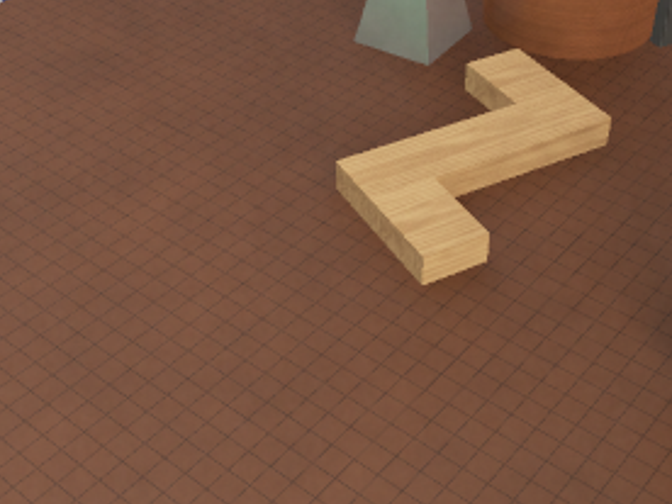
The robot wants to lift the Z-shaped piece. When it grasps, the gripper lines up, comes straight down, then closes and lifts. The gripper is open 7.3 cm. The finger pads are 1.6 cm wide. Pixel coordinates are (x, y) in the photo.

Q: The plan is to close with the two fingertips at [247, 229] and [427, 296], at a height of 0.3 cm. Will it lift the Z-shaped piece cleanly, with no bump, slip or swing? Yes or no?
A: No
